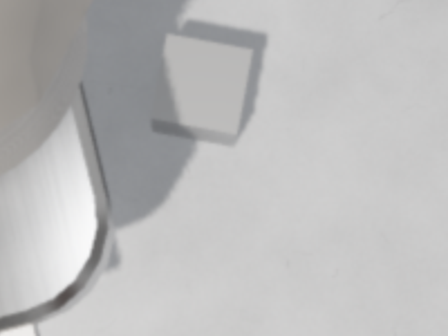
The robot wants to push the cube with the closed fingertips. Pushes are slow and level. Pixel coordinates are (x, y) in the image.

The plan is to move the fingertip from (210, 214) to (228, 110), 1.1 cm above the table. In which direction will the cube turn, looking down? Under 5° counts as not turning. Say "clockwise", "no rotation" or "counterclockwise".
counterclockwise
